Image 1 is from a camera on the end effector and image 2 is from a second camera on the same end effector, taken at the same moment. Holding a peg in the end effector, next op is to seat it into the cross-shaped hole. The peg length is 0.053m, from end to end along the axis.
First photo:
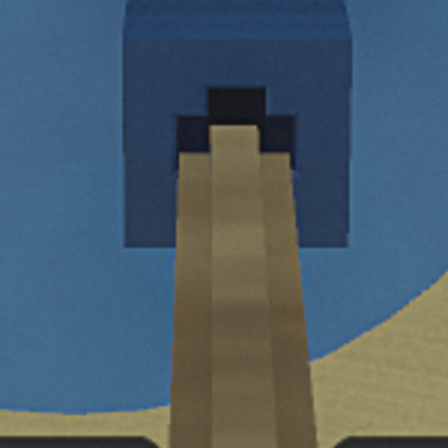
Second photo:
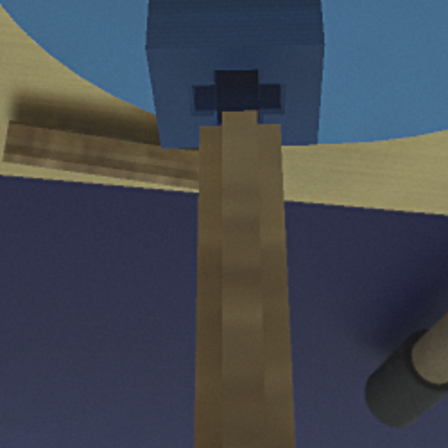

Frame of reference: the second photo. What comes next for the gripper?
It's lined up and straight, so slide it straight in.
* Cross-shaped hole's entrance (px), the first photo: (236, 145)
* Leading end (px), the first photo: (234, 175)
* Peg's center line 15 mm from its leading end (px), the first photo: (237, 298)
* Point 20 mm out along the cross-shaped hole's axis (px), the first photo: (242, 305)
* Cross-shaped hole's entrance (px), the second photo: (237, 100)
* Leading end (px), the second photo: (240, 134)
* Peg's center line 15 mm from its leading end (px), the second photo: (242, 273)
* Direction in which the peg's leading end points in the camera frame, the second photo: [-0.01, -0.79, 0.61]
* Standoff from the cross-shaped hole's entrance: 4.3 mm
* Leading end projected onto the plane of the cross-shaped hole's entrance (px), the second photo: (239, 99)
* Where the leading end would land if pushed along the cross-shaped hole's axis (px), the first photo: (233, 145)
